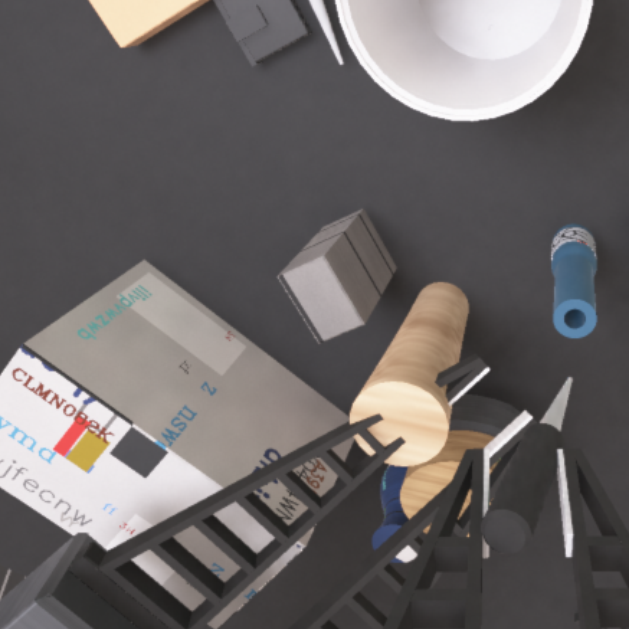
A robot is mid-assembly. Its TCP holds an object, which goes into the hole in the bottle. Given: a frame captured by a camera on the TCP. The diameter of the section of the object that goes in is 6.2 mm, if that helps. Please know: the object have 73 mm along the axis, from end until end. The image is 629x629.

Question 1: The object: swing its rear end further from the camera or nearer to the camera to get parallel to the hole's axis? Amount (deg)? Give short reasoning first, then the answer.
Leading end at (570, 379)
50 mm back along its center line: (531, 472)
If it were straight, that would be at (570, 496)
The difference has a component of 20.1 px nearer to the camera
At about 3.76 px/mm, that's 20.1 / 3.76 = 5.3 mm
Its rear end leans asin(5.3 / 50) = 6° that way, so its leading end points further from the camera
Answer: 6° further
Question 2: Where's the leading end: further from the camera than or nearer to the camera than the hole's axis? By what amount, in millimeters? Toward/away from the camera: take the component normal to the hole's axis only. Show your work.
Leading end at (570, 379), hole at (574, 318)
Gap along the axis ≈ 21.1 mm
Pushed straight in, it lands at (570, 344)
Its miss has a component of 25.1 px further from the camera
Scale that way ≈ 2.96 px/mm
Offset = 25.1 / 2.96 = 8.5 mm
Answer: 8.5 mm further
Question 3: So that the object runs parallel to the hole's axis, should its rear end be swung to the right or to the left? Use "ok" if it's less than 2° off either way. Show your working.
Leading end at (570, 379)
50 mm back along its center line: (531, 472)
If it were straight, that would be at (570, 496)
The difference has a component of 38.9 px to the left
At about 4.61 px/mm, that's 38.9 / 4.61 = 8.4 mm
Its rear end leans asin(8.4 / 50) = 10° that way, so its leading end points to the right
Answer: Right
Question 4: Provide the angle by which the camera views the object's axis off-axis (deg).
26
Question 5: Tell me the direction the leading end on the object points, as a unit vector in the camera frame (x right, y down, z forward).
[0.25, -0.28, 0.92]
